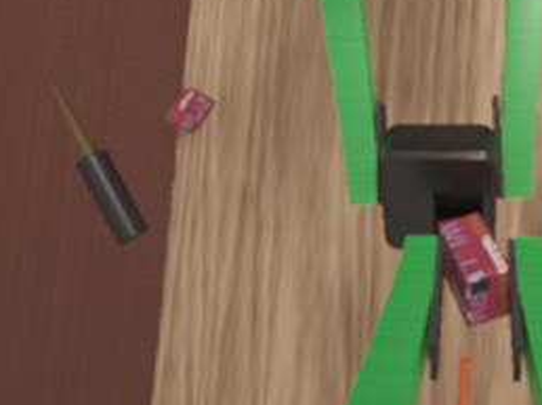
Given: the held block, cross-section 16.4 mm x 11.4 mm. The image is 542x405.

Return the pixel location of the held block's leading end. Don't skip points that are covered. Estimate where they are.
(458,240)
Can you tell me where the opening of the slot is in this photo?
(458,218)
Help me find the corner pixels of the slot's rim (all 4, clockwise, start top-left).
(432,191), (483,192), (482,244), (434,243)
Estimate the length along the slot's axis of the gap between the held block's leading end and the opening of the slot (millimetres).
11.1 mm
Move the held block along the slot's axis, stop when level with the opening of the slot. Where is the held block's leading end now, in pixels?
(459,212)
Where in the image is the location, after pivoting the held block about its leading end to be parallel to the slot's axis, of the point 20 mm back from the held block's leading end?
(456,299)
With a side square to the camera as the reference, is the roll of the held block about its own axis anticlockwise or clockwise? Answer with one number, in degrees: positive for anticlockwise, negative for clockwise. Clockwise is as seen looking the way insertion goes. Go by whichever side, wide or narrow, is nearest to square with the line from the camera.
-18.9
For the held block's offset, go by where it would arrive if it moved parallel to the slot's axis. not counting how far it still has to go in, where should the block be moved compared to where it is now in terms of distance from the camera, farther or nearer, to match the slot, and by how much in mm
farther, 2.1 mm
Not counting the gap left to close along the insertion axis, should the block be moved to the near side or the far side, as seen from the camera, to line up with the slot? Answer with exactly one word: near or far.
far
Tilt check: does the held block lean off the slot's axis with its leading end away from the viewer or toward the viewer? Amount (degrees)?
Away, 2.2 deg
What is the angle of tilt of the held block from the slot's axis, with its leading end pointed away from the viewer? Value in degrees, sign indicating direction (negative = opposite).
2.2
